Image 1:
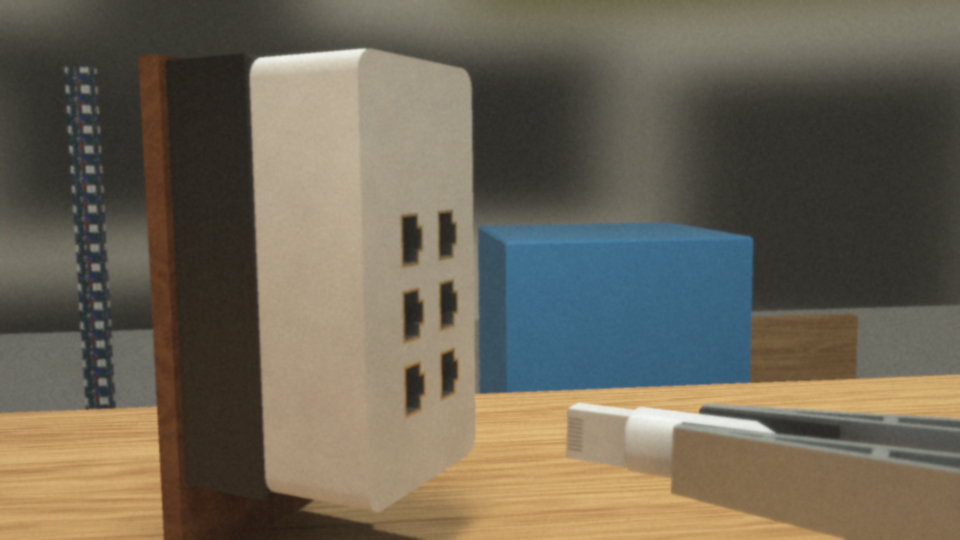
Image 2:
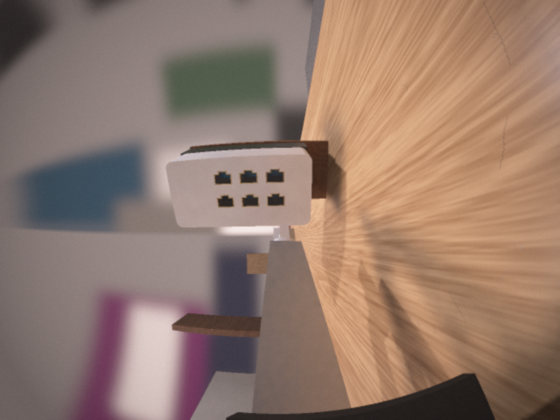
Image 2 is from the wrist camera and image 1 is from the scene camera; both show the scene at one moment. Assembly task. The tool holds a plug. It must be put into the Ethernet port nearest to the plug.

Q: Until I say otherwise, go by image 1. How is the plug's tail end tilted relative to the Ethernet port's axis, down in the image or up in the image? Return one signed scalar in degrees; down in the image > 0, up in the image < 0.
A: 1
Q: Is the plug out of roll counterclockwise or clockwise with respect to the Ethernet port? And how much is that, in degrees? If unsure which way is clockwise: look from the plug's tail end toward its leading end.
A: Clockwise, 3°
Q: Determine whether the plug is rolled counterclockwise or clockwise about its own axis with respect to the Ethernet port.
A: Clockwise
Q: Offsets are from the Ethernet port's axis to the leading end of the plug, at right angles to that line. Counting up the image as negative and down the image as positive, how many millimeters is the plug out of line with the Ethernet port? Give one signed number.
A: +5 mm
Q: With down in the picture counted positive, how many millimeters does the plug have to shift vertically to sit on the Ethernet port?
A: -5 mm
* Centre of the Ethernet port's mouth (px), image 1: [412, 389]
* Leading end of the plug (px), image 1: [571, 430]
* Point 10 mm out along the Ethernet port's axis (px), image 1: [447, 393]
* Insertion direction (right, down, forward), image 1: [-0.90, -0.04, 0.44]
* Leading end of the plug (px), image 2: [283, 232]
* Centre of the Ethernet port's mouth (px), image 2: [275, 201]
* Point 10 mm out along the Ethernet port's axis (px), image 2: [275, 206]
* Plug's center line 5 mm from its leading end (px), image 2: [283, 237]
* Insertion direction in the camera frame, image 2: [-0.01, -0.42, 0.91]
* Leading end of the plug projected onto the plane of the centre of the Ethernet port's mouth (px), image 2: [282, 202]
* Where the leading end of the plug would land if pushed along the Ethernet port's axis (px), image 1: [410, 408]
